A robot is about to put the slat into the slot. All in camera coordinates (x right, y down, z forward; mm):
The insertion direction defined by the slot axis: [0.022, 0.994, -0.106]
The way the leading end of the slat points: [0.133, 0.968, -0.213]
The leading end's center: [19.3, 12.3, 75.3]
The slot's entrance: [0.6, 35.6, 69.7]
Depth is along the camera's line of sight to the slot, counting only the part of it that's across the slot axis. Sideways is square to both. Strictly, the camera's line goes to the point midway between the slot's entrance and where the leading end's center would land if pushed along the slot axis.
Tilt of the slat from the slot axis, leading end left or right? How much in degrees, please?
Right, 7 degrees
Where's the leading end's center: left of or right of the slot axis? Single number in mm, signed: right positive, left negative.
+19
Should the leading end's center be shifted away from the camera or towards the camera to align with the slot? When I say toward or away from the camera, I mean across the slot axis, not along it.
Towards
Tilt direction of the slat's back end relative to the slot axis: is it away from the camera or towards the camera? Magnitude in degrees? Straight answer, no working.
Away, 5 degrees
